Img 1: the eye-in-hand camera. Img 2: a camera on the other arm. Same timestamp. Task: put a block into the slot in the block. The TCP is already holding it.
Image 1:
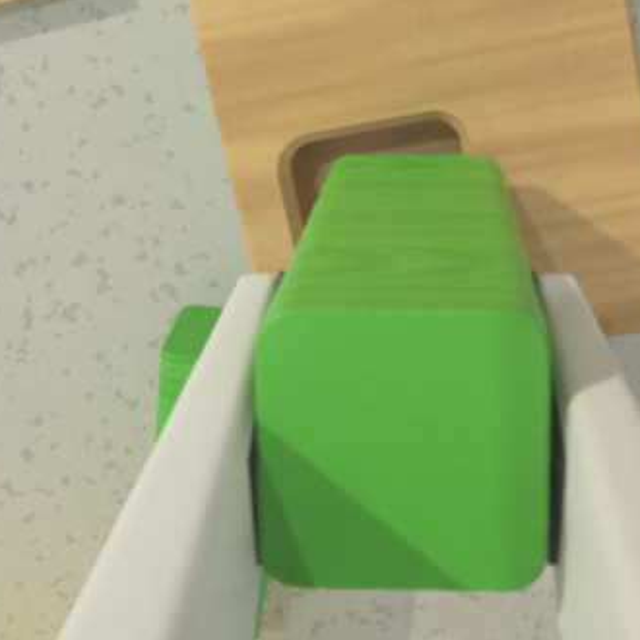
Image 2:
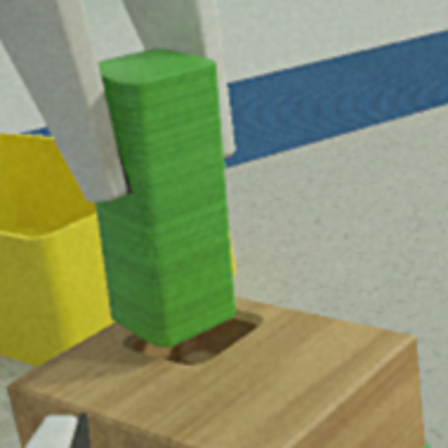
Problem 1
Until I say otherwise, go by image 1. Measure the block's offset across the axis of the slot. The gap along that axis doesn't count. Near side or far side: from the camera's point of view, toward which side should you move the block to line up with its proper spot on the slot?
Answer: Near side
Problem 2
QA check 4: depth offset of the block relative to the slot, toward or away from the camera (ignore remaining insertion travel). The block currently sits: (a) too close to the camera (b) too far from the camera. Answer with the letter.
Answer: b
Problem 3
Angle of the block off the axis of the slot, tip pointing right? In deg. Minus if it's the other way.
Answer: 1.1
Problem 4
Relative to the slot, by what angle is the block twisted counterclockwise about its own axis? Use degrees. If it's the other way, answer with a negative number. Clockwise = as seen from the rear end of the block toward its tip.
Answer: -11.0
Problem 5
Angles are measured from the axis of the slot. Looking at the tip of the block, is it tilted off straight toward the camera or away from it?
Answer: Away
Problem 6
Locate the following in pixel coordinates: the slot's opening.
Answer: x=386, y=216
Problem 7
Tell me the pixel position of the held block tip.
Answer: x=416, y=239
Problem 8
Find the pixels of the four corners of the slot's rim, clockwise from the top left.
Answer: x=283, y=149, x=456, y=117, x=487, y=281, x=319, y=311
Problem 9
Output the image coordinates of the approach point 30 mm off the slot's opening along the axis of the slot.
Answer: x=380, y=288
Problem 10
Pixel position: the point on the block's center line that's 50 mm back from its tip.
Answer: x=408, y=357
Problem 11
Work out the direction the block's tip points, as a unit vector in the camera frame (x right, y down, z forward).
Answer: [0.03, -0.10, 0.99]
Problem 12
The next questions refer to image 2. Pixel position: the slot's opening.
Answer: x=193, y=331
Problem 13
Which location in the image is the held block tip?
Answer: x=173, y=315
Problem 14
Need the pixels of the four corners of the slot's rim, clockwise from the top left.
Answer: x=123, y=343, x=190, y=302, x=263, y=319, x=197, y=364
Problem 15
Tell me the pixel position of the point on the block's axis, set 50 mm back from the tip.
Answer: x=155, y=152
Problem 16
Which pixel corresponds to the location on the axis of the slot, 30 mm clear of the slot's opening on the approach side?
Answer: x=177, y=236
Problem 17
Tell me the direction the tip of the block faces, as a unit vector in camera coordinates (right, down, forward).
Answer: [0.05, 0.92, 0.39]
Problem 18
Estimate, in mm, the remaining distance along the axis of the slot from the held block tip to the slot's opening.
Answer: 7 mm
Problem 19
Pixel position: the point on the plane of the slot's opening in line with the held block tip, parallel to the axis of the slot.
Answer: x=177, y=336
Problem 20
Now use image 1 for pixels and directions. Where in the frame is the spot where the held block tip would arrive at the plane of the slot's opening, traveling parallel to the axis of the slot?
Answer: x=416, y=224
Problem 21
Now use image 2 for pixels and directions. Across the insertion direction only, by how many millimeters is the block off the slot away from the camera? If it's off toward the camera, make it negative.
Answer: -1 mm
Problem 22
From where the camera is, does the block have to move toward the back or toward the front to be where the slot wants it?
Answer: back
